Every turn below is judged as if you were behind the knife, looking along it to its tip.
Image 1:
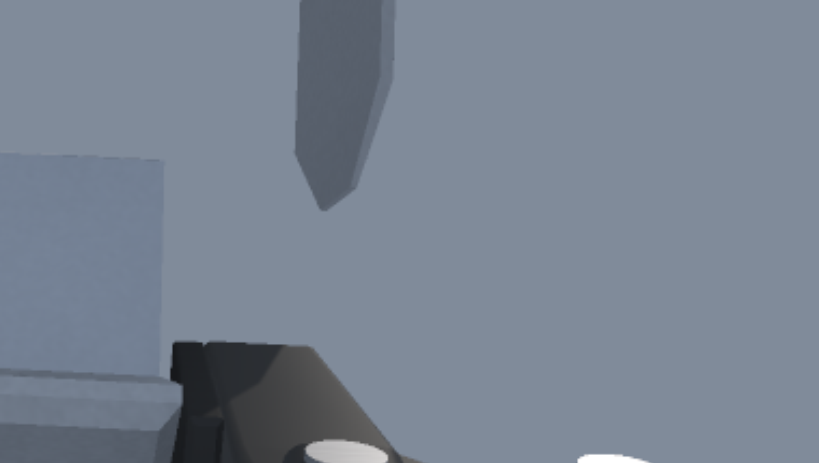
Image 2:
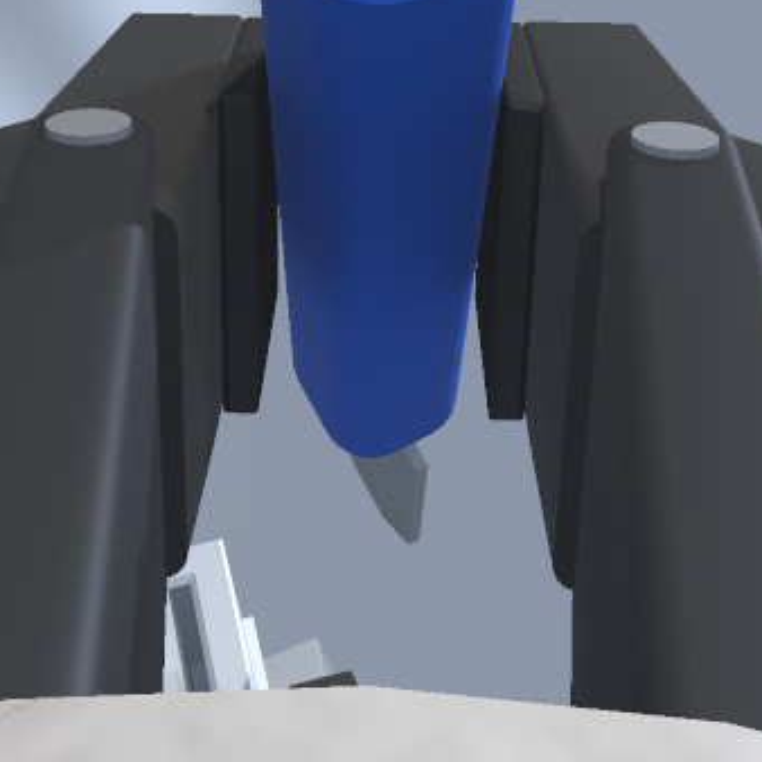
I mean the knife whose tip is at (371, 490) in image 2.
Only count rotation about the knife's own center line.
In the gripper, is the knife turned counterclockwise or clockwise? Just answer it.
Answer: counterclockwise
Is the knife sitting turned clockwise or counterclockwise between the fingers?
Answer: counterclockwise
